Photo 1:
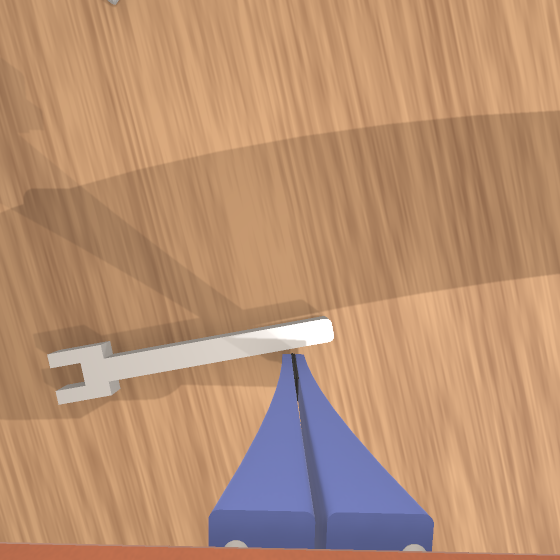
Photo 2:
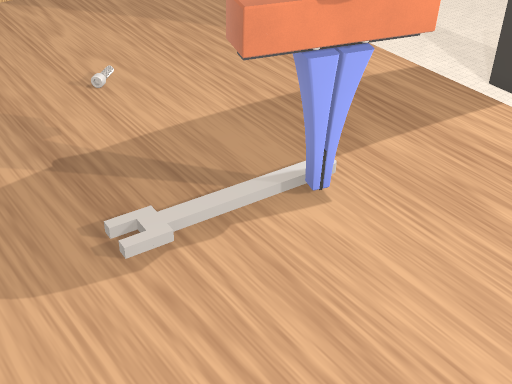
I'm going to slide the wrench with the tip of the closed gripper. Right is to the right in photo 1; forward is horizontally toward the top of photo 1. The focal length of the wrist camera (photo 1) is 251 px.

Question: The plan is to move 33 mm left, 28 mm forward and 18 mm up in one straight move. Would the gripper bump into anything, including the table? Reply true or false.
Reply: true
